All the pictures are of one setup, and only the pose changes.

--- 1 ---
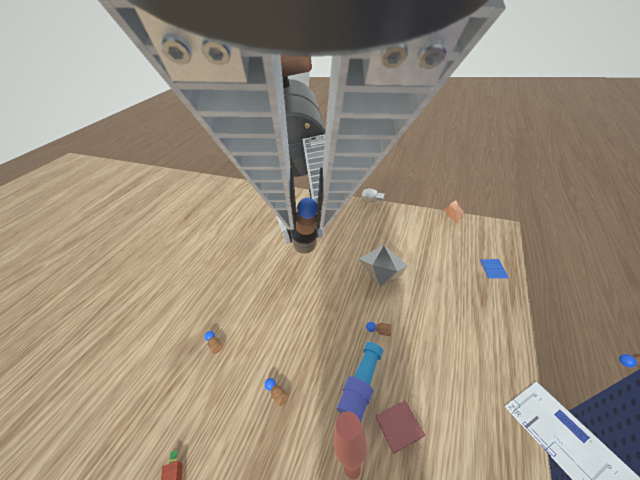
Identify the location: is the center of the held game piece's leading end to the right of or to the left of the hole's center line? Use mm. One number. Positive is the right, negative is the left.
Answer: 0.9

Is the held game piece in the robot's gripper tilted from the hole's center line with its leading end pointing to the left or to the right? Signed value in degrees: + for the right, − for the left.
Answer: -3

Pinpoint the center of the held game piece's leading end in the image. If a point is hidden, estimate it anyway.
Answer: (305, 225)

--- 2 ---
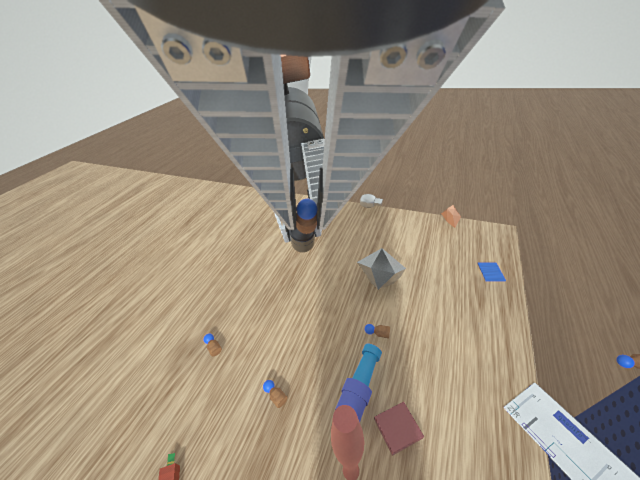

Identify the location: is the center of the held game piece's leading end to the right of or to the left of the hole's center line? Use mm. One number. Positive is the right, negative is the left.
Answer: 2.8

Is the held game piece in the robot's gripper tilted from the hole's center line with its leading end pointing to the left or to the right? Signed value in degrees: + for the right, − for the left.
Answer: -1

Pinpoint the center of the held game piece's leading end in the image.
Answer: (306, 224)
